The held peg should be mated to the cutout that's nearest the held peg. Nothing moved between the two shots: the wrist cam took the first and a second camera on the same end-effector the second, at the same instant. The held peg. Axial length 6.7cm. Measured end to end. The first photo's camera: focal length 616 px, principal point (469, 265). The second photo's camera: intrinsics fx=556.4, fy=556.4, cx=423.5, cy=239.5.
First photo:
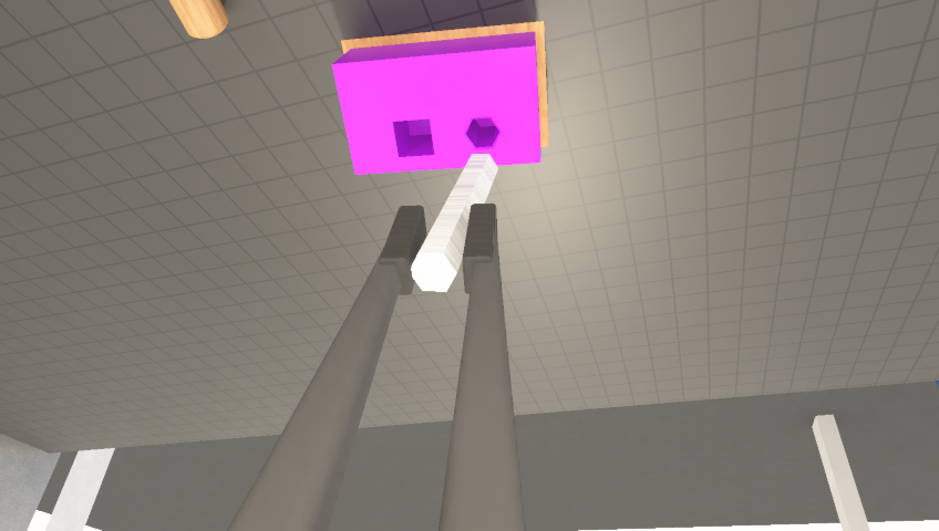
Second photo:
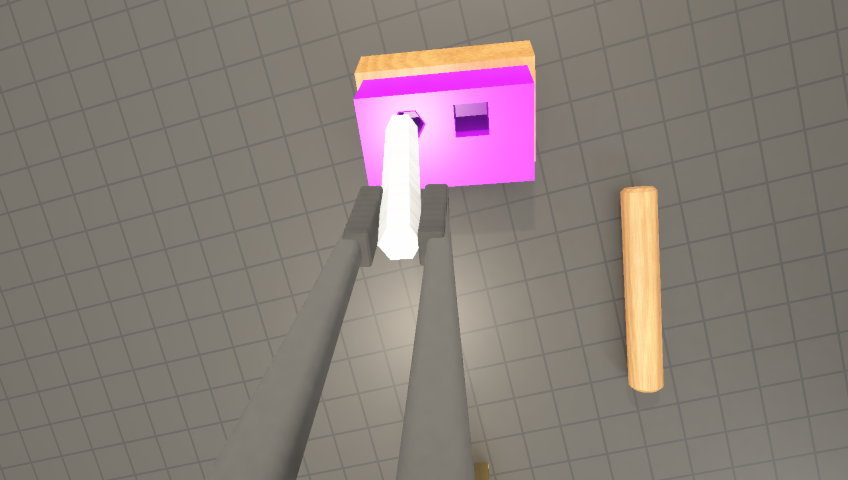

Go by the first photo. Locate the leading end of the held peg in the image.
(481, 168)

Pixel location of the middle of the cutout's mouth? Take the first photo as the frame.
(482, 133)

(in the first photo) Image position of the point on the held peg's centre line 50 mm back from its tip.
(448, 238)

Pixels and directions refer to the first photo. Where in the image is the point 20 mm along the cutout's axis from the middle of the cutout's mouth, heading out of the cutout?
(477, 155)

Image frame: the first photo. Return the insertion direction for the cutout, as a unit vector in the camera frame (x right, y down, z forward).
[0.09, -0.51, 0.85]

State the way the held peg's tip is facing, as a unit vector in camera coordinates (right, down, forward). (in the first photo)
[0.17, -0.47, 0.87]

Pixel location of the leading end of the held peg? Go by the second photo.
(401, 127)

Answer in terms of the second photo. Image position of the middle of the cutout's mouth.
(408, 125)

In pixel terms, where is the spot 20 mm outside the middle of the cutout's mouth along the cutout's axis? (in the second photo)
(403, 147)

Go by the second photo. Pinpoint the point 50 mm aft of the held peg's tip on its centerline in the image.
(400, 206)

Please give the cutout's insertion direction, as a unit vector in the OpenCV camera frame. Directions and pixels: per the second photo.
[0.05, -0.53, 0.85]

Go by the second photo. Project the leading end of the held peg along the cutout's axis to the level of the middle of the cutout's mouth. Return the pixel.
(405, 111)

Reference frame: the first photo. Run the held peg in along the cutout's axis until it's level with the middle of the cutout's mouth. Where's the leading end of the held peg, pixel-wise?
(485, 149)

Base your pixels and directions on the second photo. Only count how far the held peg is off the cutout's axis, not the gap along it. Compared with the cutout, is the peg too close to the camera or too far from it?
Too close

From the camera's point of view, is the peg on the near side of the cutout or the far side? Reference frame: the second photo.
The near side.

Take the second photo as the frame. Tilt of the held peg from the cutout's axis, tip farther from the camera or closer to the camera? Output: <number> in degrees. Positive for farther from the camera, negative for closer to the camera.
-1.4

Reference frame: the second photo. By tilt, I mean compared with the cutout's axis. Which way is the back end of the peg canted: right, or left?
It's canted right.

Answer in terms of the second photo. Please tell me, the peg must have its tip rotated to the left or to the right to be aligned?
To the right.

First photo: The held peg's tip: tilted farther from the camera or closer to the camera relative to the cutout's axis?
farther

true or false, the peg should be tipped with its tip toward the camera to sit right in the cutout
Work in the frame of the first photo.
true
